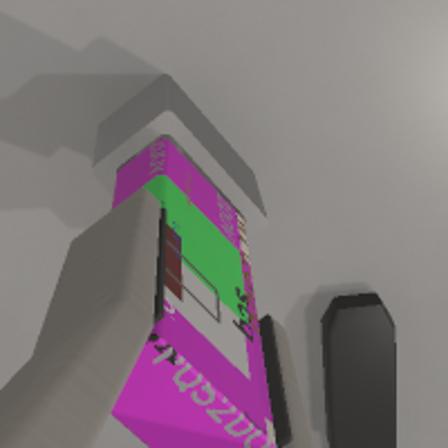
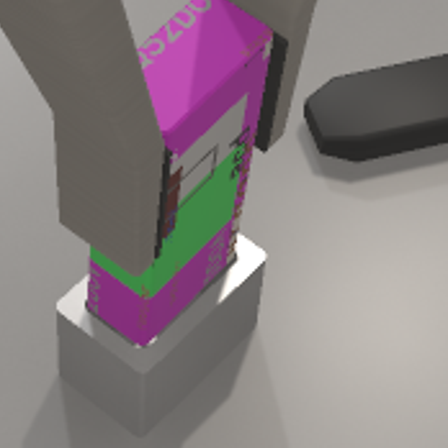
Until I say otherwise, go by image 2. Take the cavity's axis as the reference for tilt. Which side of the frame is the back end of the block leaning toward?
Right

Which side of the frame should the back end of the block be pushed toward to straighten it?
Left

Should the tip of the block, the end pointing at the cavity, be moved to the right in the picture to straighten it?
Yes

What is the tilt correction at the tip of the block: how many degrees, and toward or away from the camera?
1.9° toward the camera

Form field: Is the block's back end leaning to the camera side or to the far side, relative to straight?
The back end leans 1.9° to the camera side.

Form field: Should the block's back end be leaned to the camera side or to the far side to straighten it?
The back end should be leaned 1.9° to the far side.

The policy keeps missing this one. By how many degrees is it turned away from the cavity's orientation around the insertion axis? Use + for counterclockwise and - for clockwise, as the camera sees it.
1.5°

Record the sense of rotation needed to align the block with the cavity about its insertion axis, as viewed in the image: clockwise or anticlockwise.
clockwise
